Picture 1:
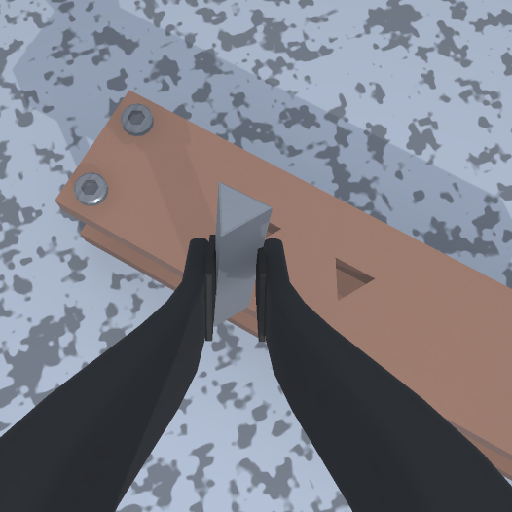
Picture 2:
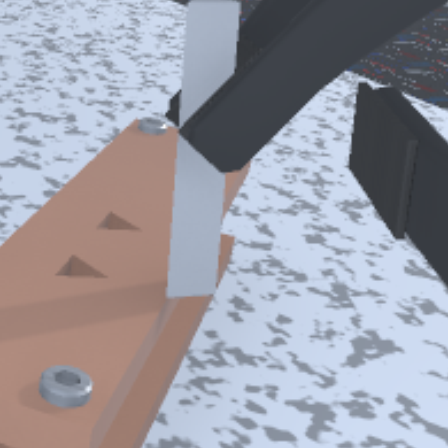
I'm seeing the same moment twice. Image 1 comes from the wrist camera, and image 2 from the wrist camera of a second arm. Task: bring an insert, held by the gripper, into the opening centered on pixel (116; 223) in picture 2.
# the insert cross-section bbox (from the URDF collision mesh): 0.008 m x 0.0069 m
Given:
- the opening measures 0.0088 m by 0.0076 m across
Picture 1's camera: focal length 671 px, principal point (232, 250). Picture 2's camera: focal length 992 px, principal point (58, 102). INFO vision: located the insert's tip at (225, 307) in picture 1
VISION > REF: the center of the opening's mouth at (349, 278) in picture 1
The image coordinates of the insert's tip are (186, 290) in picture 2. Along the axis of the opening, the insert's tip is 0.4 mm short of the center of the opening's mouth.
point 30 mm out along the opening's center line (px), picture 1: (381, 234)
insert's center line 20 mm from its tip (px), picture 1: (229, 273)
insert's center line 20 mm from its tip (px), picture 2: (195, 170)
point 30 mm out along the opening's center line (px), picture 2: (143, 63)
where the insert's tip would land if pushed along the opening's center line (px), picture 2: (185, 292)
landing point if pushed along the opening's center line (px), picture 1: (225, 307)
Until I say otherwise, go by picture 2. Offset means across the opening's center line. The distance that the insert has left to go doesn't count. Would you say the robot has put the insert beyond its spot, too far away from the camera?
No
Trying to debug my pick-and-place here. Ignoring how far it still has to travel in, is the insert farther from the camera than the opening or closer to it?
Closer
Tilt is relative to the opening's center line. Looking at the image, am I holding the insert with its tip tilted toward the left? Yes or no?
No
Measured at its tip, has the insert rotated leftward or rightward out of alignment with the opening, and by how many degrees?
Rightward, 6°
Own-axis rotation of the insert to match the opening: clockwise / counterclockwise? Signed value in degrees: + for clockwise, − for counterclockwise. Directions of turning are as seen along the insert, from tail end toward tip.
2
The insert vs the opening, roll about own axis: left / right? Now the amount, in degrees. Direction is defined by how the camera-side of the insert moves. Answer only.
2 deg right
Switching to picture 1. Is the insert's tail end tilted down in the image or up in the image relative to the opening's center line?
up
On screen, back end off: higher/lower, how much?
Higher, 5°
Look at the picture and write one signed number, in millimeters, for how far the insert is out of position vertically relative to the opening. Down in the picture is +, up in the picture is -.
+5.7 mm
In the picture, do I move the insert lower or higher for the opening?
Move it higher in the picture.
